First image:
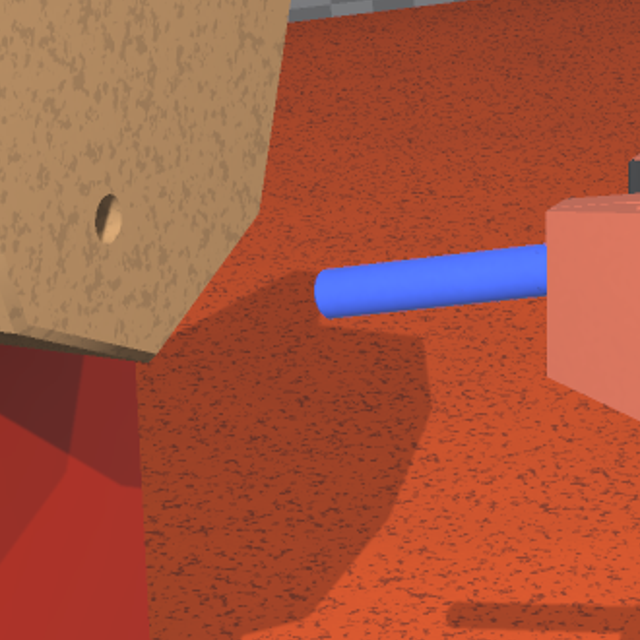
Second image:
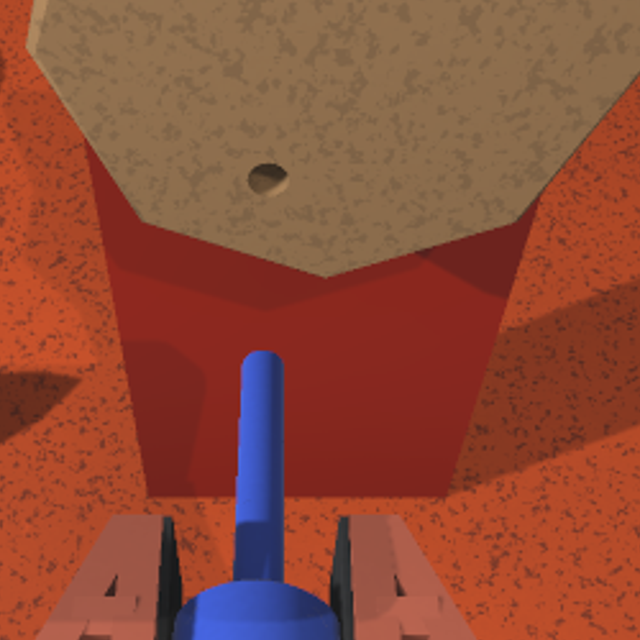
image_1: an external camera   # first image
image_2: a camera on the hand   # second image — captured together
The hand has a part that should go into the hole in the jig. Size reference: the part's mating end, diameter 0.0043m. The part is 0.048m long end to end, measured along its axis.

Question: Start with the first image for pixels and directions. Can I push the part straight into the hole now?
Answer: No. Swing the part's tail end 11 degrees down in the image and 5 degrees away from the camera, pivoting on its tip. Shift the part 4.6 mm up in the image and 0.8 mm toward the camera. Then guide it straight in.
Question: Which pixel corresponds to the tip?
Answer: [324, 294]
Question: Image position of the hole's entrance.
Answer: [108, 219]
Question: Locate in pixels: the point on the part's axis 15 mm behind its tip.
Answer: [478, 277]
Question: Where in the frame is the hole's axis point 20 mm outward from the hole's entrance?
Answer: [305, 238]
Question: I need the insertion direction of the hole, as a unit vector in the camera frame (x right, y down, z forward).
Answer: [-0.90, -0.11, 0.43]
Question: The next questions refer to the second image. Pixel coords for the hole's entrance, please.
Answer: [268, 180]
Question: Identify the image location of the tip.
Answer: [263, 365]
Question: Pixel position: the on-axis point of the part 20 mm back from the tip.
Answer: [259, 505]
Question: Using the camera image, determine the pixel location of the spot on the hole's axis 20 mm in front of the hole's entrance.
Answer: [269, 319]
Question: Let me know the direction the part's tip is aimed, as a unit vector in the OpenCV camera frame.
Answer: [0.02, -0.77, 0.64]
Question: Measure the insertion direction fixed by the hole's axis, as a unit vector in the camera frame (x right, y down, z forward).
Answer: [0.00, -0.88, 0.47]
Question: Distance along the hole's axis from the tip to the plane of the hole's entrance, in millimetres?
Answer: 22.0 mm
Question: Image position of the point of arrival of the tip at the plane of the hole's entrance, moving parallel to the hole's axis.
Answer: [262, 213]
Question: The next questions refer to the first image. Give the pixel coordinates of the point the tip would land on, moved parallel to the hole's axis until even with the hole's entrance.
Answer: [107, 270]
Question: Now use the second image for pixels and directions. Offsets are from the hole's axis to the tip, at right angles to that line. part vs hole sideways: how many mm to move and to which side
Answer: 0.7 mm, right
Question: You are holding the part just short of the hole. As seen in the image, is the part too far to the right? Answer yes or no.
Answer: No
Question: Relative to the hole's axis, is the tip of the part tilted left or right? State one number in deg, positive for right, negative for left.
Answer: 1
